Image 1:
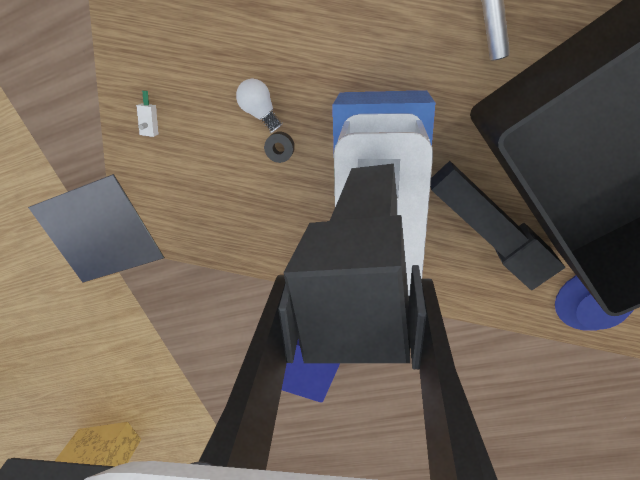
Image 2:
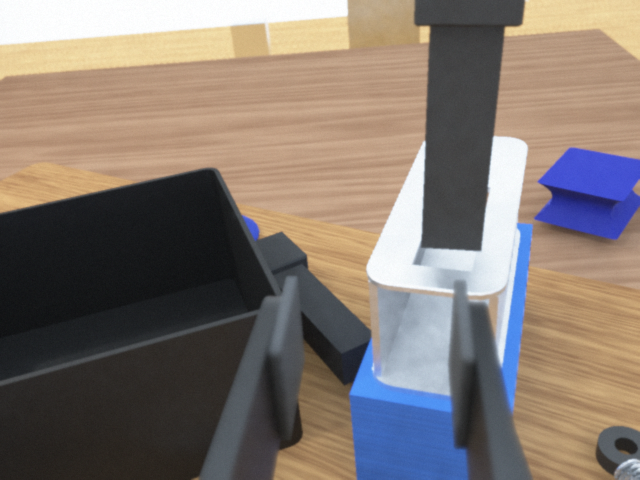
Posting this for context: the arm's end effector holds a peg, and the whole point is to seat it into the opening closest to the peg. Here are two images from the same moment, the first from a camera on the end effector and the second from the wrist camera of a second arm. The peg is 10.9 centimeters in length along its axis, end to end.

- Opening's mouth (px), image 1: [378, 179]
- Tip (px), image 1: [374, 186]
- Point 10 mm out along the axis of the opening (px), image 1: [378, 186]
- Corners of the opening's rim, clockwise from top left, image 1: [357, 159], [400, 158], [398, 198], [357, 198]
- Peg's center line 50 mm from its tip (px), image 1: [366, 227]
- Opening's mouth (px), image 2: [445, 251]
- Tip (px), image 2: [451, 232]
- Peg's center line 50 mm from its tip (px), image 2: [461, 97]
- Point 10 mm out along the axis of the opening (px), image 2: [446, 227]
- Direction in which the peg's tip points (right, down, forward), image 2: [0.06, 0.82, 0.58]
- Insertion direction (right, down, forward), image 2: [0.09, 0.85, 0.53]
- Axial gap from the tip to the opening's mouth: 7 mm
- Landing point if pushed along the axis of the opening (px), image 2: [451, 250]
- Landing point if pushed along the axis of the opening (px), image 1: [374, 180]

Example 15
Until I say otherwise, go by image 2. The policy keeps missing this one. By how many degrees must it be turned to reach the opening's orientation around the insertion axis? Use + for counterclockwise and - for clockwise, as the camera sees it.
-7°

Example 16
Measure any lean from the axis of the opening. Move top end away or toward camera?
away

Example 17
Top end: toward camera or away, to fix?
away

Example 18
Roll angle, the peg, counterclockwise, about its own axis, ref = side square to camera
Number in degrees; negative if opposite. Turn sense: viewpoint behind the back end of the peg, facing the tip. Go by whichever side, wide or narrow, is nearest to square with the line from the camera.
+1

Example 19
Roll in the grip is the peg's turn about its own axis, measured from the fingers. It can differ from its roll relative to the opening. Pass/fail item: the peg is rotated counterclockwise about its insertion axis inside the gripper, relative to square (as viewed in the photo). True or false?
True

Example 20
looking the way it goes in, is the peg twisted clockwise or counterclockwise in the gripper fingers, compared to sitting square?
counterclockwise

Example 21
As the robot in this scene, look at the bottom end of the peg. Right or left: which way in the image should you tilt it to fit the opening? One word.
right

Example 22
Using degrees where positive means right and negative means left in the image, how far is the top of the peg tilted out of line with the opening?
2°

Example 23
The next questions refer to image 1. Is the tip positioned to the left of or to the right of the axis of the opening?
Left

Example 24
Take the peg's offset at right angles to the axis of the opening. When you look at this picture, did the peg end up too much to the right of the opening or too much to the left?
left
